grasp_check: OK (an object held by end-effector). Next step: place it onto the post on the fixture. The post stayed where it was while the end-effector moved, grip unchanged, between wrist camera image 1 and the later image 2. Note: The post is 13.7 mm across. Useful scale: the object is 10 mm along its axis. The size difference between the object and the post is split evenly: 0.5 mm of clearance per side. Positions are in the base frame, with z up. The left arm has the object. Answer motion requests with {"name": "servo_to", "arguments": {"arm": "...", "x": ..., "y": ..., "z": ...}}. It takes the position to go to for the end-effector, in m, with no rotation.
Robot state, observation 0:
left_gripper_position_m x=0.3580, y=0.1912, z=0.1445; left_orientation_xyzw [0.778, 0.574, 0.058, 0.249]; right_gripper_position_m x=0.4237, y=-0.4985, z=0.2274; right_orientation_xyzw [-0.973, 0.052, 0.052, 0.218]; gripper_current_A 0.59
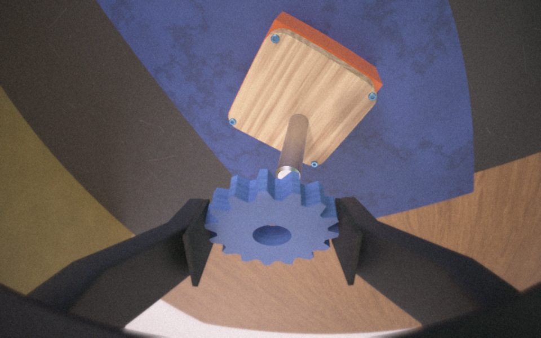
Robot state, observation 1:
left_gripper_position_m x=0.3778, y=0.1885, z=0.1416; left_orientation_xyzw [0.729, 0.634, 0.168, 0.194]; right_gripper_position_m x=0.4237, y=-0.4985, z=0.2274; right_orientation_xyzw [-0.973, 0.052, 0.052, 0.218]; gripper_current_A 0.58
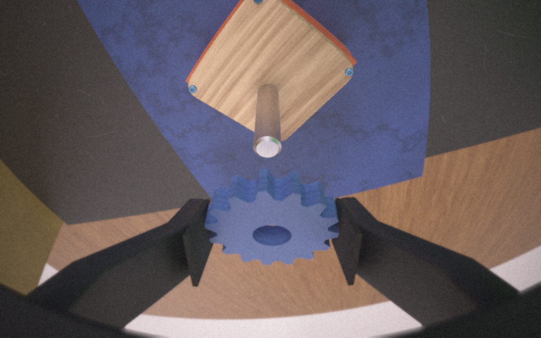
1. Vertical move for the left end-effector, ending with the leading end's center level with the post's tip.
{"name": "servo_to", "arguments": {"arm": "left", "x": 0.3778, "y": 0.1885, "z": 0.1056}}
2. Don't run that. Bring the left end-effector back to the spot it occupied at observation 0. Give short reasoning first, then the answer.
Now at x=0.3778, y=0.1885, z=0.1416
Move by x=-0.0198, y=0.0027, z=0.0029
x: 0.3778 - 0.0198 = 0.3580
y: 0.1885 + 0.0027 = 0.1912
z: 0.1416 + 0.0029 = 0.1445
Answer: {"name": "servo_to", "arguments": {"arm": "left", "x": 0.3580, "y": 0.1912, "z": 0.1445}}
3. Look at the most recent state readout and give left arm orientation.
[0.729, 0.634, 0.168, 0.194]
